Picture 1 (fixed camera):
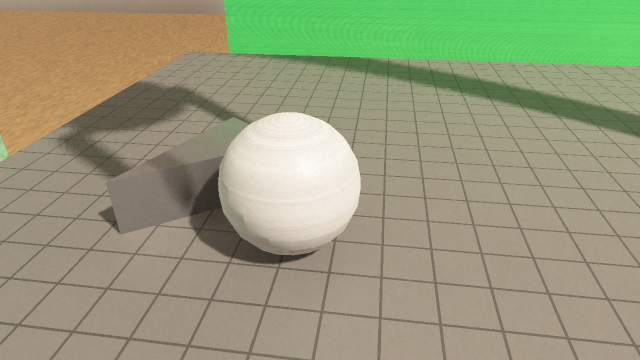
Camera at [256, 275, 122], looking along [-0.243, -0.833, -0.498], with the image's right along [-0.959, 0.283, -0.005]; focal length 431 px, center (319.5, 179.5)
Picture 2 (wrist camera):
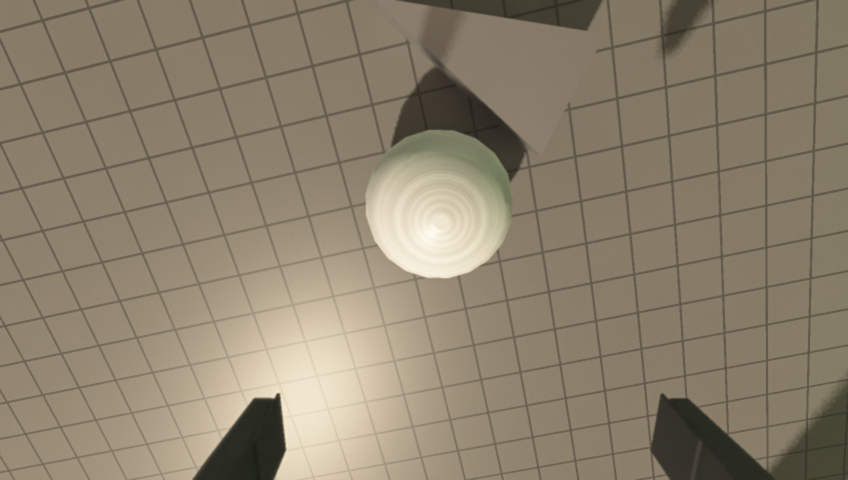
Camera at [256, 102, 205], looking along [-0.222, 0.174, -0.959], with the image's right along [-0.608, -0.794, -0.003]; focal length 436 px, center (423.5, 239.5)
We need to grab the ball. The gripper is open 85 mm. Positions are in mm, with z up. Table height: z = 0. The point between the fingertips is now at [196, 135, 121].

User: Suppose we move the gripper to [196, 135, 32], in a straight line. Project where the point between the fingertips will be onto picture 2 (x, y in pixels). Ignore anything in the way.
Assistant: [448, 278]

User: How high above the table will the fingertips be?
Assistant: 32 mm

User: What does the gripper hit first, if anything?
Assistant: Nothing
